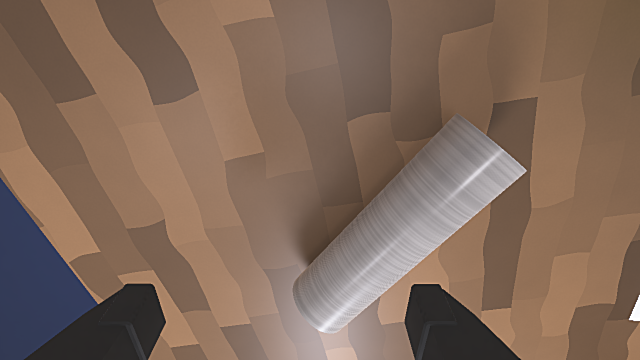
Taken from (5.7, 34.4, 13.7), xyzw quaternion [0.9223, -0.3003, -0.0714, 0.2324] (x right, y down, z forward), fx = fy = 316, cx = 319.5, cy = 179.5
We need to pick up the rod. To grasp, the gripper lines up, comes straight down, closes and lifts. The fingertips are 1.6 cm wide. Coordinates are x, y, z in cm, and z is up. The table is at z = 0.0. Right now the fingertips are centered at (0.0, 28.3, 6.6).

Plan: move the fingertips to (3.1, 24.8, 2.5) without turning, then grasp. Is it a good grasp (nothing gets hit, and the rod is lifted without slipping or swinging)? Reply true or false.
false

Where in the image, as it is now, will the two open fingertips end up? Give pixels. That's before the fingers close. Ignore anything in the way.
(308, 244) and (483, 244)

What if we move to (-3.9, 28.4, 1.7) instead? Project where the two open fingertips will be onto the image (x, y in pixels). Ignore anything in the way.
(149, 253) and (310, 253)

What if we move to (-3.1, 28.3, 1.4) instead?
(164, 243) and (325, 244)

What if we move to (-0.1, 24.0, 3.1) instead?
(263, 294) and (430, 294)

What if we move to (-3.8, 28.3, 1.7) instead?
(152, 253) and (313, 254)
